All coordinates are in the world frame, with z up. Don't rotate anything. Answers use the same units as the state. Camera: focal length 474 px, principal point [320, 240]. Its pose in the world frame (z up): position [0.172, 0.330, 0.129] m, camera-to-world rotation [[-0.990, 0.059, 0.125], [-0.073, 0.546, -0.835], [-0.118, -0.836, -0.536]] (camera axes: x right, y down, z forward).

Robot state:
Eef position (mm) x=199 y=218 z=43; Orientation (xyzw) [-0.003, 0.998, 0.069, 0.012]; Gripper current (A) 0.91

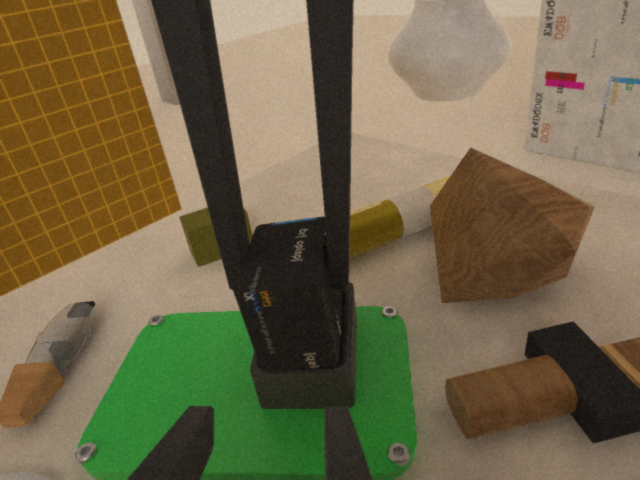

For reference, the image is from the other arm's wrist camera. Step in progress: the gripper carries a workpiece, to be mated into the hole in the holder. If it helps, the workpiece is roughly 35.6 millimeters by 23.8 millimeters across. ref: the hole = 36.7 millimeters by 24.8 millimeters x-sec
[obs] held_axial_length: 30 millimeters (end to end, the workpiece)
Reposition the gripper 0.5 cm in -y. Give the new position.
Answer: x=199 y=213 z=43
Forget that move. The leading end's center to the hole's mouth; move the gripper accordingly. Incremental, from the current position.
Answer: x=0 y=-3 z=-1
